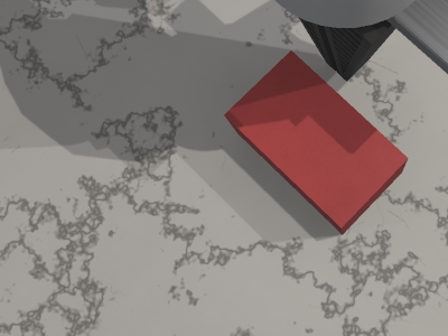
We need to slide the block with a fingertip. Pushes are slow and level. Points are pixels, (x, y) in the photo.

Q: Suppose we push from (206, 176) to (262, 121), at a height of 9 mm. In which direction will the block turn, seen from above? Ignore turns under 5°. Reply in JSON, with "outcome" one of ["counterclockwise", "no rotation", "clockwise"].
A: {"outcome": "clockwise"}
